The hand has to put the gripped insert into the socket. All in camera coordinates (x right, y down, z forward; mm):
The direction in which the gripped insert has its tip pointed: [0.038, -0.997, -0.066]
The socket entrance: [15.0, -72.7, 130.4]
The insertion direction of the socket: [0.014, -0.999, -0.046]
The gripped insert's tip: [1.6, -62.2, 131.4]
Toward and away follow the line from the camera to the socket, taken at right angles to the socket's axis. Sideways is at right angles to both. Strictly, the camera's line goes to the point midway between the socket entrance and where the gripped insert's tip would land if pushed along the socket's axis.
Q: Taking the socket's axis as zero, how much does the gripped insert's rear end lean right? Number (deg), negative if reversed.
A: -1
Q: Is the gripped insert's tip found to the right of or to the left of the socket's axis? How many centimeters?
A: Left, 1.3 cm
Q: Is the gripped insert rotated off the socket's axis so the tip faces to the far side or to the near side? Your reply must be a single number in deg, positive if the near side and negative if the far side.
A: 1
